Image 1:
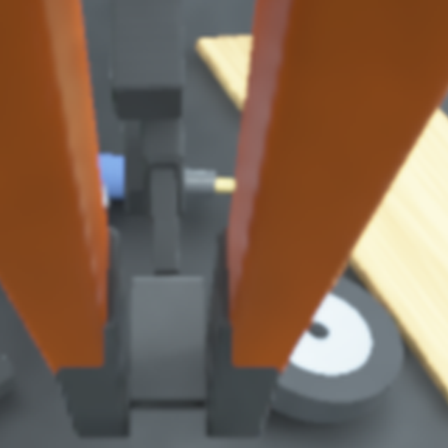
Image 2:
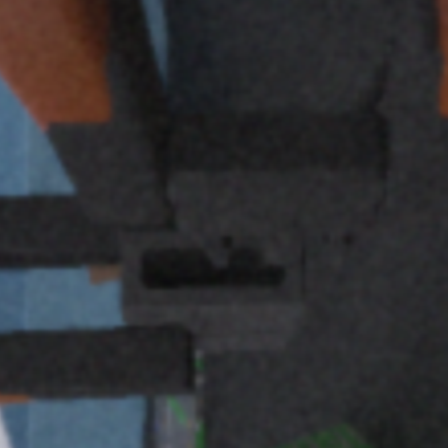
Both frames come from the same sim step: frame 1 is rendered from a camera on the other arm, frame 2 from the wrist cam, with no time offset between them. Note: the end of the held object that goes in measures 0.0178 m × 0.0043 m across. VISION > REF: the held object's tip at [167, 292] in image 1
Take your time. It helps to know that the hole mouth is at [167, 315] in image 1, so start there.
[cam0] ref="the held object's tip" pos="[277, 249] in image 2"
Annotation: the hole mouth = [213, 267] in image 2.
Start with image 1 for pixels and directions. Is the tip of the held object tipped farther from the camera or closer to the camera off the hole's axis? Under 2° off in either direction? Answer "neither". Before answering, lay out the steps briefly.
Tip at [167, 292]
30 mm back along its center line: [162, 143]
If it were straight, that would be at [167, 151]
The difference has a component of 8.3 px closer to the camera
At about 3.62 px/mm, that's 8.3 / 3.62 = 2.3 mm
Its back end leans asin(2.3 / 30) = 4° that way, so its tip points farther from the camera
Final answer: farther

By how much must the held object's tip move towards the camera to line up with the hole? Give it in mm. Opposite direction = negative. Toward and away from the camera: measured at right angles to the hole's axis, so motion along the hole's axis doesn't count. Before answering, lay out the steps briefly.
Image 1: tip at [167, 292], hole at [167, 315]
Image 2: tip at [277, 249], hole at [213, 267]
Let g be the gap along the axis, d the offset away from image 1's camera, and s the offset to the right in image 1
s ≈ -0.1 mm
In image 1 it looks 4.1 mm out along the axis: 0.87 g - 0.49 d = 4.1
In image 2 it looks 7.6 mm across the axis (right is positive): 0.99 d + 0.15 s = 7.6
Solving: g = 9.0 mm, d = 7.7 mm
Final answer: 7.7

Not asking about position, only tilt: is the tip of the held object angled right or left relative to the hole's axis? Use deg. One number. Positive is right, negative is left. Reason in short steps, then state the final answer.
Tip at [167, 292]
30 mm back along its center line: [162, 143]
If it were straight, that would be at [167, 151]
The difference has a component of 5.0 px left
At about 5.41 px/mm, that's 5.0 / 5.41 = 0.9 mm
Its back end leans asin(0.9 / 30) = 2° that way, so its tip points right
Final answer: 2
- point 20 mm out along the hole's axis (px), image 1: [167, 212]
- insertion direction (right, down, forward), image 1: [0.00, 0.93, -0.36]
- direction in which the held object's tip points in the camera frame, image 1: [0.03, 0.96, -0.29]
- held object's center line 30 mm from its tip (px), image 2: [276, 175]
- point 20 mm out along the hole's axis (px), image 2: [217, 230]
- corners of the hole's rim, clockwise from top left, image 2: [140, 248], [284, 246], [285, 286], [141, 288]
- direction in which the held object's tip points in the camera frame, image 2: [0.00, 0.26, 0.97]
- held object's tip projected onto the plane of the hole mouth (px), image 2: [272, 265]
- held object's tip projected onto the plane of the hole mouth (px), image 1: [167, 338]

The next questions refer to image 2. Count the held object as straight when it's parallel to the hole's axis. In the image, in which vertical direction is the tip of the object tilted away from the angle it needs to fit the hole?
Down
